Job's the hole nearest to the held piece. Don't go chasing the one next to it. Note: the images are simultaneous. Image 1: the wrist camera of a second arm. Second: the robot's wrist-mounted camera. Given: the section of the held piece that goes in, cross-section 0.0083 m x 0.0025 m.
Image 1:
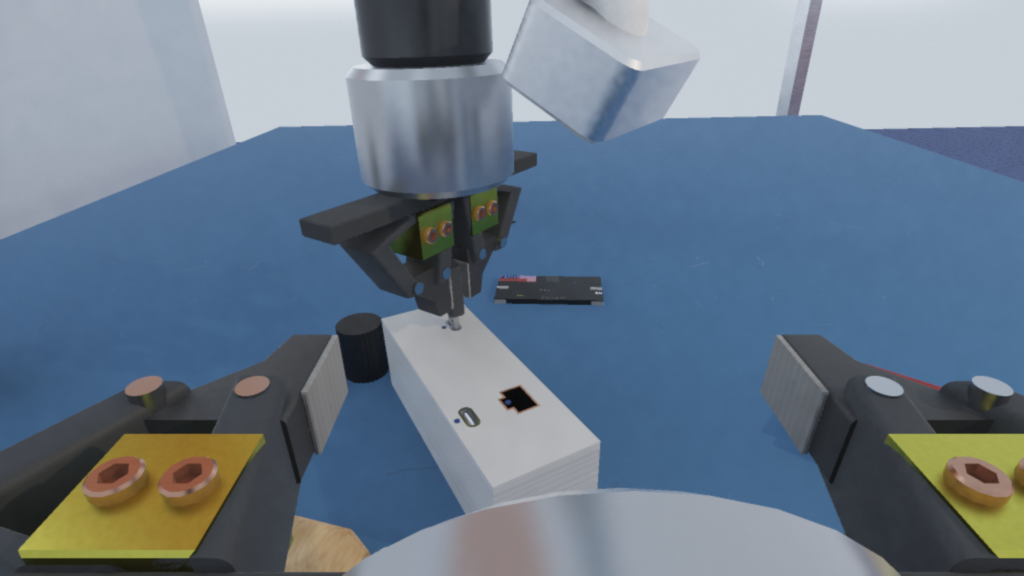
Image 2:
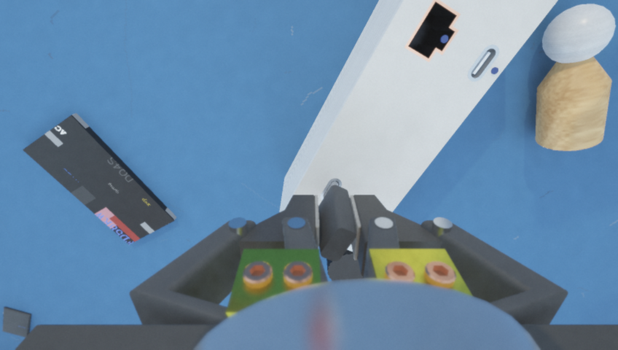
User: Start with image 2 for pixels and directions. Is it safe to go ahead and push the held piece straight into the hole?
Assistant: Yes. It's lined up and straight, so push it straight in.
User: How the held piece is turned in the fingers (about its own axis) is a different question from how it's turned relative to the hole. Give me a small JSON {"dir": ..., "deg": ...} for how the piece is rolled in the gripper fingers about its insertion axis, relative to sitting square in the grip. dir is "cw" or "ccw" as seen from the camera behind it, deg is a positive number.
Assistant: {"dir": "cw", "deg": 27}
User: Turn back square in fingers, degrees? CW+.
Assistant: -27°
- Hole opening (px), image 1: [453, 325]
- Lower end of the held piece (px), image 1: [454, 324]
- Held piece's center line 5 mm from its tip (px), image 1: [453, 314]
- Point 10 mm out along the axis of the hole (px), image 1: [451, 304]
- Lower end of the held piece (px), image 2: [330, 190]
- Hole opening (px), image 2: [331, 190]
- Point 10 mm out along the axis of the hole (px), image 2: [333, 206]
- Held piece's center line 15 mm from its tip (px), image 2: [333, 214]
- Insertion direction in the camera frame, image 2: [0.00, -0.47, 0.88]
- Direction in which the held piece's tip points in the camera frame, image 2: [-0.01, -0.47, 0.88]
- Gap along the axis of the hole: 0 mm
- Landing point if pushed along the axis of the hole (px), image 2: [330, 190]
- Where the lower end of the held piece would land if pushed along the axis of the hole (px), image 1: [454, 325]
